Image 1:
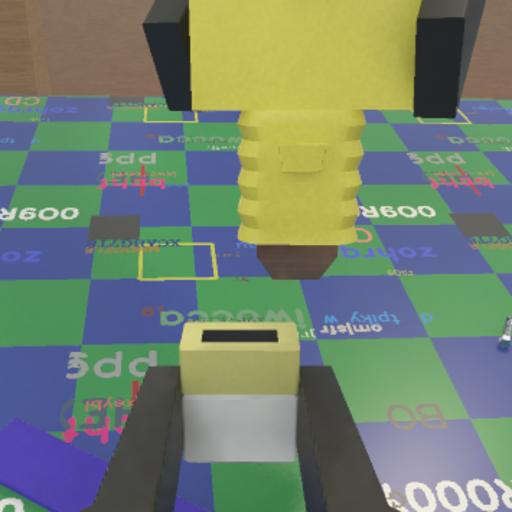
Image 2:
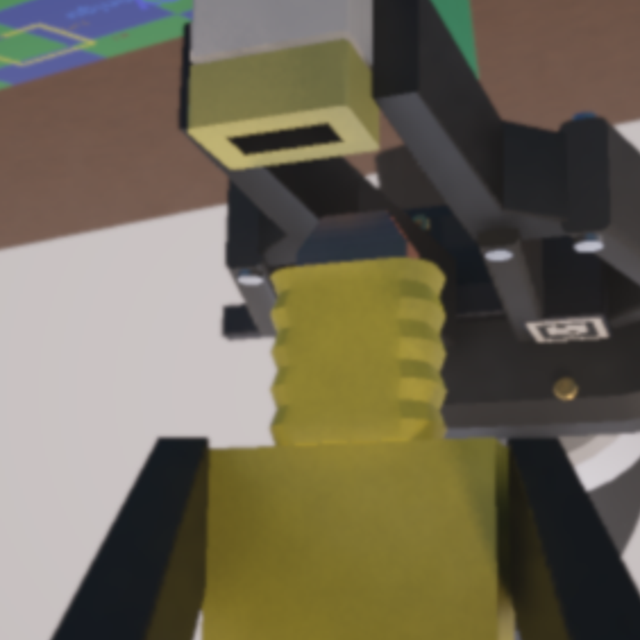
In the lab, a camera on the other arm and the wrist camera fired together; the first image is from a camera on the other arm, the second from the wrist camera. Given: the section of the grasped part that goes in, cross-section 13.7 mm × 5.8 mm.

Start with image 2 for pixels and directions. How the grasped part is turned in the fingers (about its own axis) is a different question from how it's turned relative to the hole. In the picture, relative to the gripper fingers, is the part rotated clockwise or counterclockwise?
It's rotated counterclockwise.
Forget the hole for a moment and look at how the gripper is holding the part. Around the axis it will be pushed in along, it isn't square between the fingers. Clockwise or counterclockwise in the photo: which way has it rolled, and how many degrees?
counterclockwise, 17.3 degrees
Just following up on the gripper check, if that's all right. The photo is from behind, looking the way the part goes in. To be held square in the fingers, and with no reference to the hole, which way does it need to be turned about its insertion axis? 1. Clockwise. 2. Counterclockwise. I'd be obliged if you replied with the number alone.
1
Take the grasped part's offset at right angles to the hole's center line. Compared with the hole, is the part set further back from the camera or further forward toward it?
Further forward
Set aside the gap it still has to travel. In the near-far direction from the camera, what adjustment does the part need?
Move it farther from the camera.
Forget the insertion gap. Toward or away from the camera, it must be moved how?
Away from the camera
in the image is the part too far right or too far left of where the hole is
too far right
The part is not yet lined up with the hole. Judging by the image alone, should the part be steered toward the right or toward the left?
Toward the left
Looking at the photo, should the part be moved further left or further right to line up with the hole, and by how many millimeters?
Further left, 9.3 mm
